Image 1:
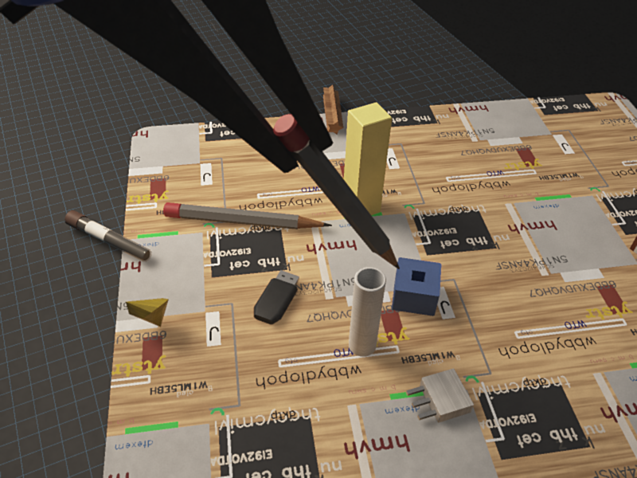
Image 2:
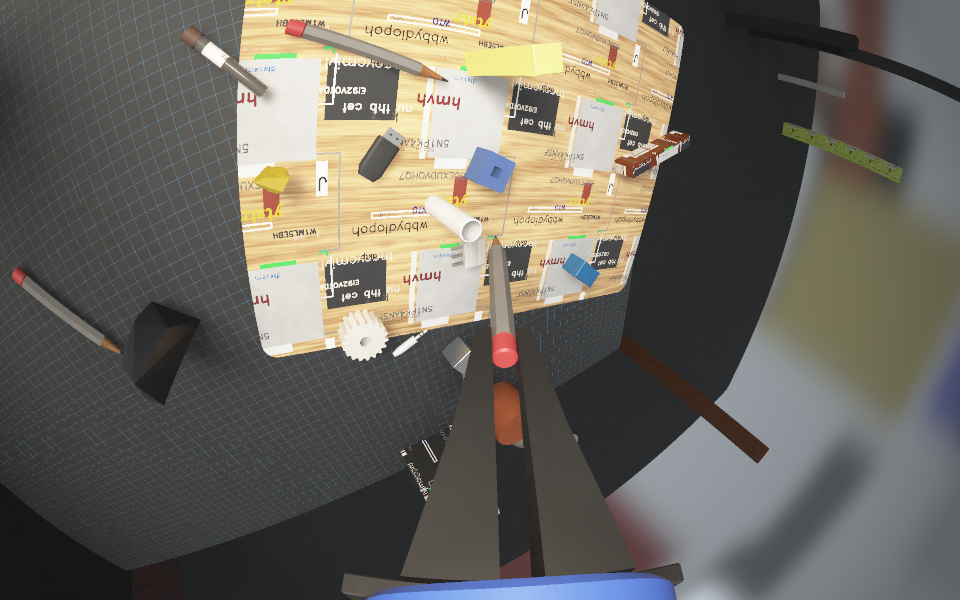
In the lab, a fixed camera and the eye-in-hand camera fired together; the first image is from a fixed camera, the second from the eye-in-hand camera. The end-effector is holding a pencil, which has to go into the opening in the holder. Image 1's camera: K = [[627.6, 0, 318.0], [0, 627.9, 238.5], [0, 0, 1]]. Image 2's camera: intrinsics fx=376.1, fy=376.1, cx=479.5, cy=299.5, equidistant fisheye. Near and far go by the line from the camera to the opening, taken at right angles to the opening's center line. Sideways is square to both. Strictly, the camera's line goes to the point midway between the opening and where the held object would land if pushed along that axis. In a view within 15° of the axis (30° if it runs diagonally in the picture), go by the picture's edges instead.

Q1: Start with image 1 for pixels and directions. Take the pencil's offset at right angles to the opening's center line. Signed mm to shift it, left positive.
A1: 14.5 mm

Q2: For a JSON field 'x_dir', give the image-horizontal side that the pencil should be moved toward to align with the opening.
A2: left

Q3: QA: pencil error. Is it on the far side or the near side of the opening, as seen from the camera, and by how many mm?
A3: Far side, 3.2 mm

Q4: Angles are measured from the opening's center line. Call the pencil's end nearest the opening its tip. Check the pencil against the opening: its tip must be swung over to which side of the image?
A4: Left

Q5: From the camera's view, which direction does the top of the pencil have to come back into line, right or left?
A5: Right

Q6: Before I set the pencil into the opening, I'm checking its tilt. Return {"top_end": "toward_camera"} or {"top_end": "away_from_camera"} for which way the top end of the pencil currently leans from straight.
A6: {"top_end": "toward_camera"}

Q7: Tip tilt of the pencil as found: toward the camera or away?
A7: As found, the tip is tilted 15° away from the camera.
